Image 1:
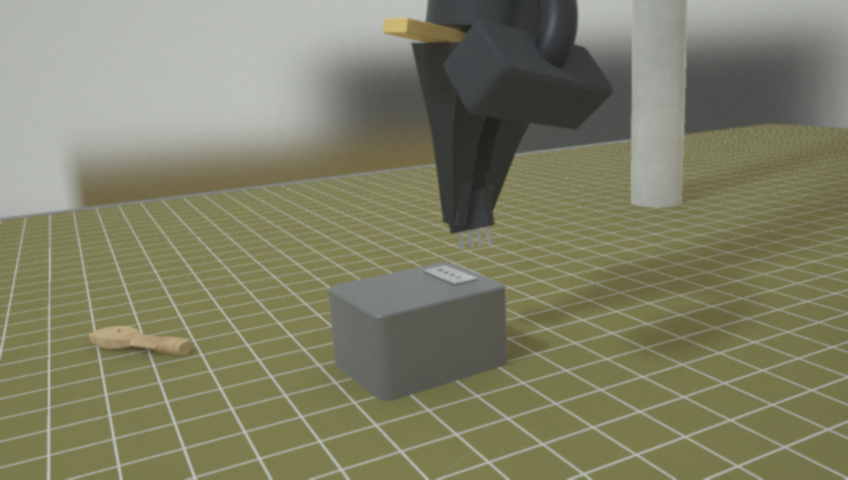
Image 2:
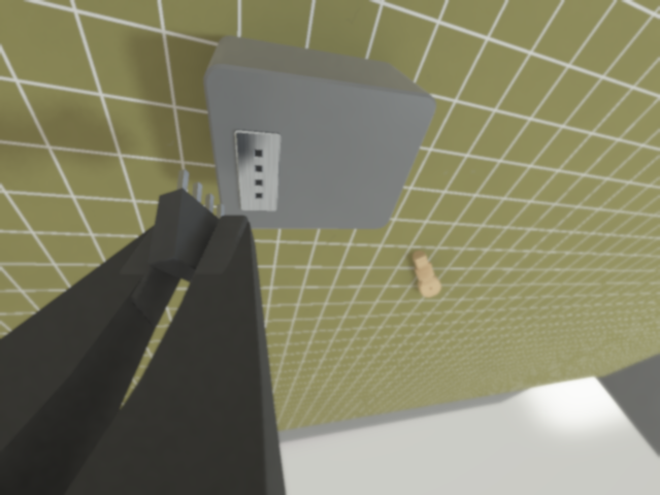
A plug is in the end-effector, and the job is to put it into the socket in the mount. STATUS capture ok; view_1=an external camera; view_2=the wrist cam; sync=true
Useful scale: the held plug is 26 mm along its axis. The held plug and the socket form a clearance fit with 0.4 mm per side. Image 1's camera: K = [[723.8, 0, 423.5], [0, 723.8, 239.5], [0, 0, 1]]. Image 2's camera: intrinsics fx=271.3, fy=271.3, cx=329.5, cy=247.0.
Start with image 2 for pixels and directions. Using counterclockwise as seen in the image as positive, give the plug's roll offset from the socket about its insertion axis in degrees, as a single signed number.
27
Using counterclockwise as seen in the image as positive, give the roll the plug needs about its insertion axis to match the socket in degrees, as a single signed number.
-27
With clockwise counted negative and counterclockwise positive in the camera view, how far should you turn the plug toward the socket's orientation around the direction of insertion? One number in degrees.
-27°
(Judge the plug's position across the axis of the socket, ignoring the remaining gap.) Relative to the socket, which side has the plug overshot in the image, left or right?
Left
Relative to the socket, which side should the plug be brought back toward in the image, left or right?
Right
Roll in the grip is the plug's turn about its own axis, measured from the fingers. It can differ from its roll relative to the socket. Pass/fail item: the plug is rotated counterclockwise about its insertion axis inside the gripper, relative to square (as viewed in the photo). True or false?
True
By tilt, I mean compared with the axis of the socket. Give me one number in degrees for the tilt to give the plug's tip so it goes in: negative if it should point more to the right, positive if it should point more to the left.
-3°
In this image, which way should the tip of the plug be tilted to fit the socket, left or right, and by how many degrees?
Right, 3 degrees
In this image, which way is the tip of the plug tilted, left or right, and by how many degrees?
Left, 3 degrees
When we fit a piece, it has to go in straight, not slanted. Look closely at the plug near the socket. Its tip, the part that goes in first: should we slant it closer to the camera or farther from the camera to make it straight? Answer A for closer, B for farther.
B
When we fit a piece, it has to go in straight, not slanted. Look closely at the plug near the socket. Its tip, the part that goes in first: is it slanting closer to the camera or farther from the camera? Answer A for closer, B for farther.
A
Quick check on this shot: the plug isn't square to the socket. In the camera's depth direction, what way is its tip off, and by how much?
Toward the camera, 15°
